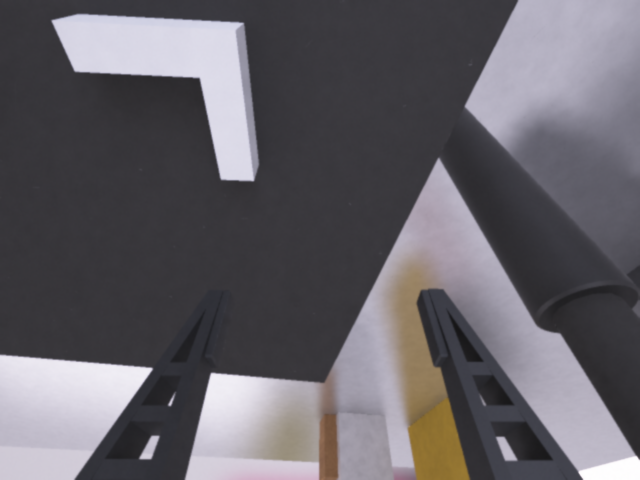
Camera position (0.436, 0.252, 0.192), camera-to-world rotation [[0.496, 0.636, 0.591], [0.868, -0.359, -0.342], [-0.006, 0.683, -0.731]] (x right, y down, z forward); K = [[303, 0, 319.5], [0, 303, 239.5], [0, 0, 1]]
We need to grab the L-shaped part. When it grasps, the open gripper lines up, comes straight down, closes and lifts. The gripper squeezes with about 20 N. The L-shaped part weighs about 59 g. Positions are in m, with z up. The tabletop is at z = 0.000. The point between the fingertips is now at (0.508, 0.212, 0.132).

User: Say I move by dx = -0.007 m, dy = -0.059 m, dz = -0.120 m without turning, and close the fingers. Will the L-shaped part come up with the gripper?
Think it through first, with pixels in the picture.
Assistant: Open fingertips: (196, 170) and (287, 169)
Their height above the table: 0.011 m
Way in: clear.
The fingers overlap it by 0.010 m from their tips.
Width at the pads: 0.020 m
Once gripped, the pads press on it head-on.
Weight: about 59 g
Center of mass: (194, 84), 0.056 m horizontally from the middle of where it's gripped
The pads can hold that.
Answer: Yes.

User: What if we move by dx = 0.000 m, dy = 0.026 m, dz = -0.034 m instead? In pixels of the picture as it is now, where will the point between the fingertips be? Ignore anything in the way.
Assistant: (383, 203)

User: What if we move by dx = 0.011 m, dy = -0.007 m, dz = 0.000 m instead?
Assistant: (323, 318)

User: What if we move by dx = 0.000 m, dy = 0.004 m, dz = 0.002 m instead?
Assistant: (335, 297)

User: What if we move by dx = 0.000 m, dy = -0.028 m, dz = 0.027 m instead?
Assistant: (243, 398)

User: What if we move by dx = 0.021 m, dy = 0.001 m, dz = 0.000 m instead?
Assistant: (355, 325)

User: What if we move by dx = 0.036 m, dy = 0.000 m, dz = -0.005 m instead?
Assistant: (368, 333)

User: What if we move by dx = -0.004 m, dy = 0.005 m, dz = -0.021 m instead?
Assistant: (332, 239)
